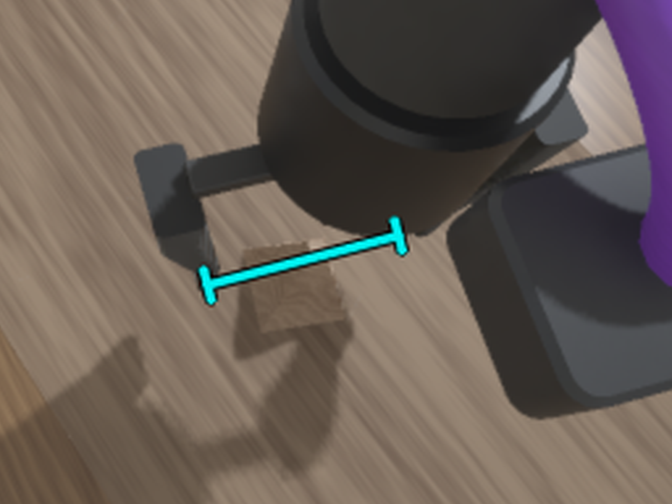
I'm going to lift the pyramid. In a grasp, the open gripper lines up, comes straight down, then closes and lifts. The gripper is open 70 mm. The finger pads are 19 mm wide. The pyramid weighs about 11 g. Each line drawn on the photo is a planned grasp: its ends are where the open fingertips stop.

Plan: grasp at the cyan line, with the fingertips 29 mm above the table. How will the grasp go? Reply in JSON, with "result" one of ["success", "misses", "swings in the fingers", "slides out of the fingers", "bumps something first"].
{"result": "success"}
